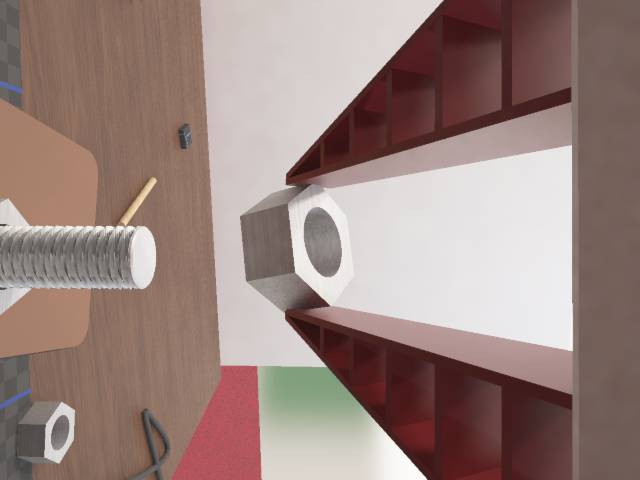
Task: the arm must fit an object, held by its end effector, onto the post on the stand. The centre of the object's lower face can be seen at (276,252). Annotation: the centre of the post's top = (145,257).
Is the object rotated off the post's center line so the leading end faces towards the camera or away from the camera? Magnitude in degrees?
Away, 29°
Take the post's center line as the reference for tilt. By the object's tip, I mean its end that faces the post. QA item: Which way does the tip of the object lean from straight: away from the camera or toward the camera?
The tip leans 29° away from the camera.
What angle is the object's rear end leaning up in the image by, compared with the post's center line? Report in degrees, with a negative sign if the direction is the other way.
10
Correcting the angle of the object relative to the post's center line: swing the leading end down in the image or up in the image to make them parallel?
Up
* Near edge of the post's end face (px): (132,257)
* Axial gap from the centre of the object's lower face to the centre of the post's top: 32.4 mm
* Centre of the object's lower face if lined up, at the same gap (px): (276,258)
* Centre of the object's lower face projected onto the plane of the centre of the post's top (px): (146,251)
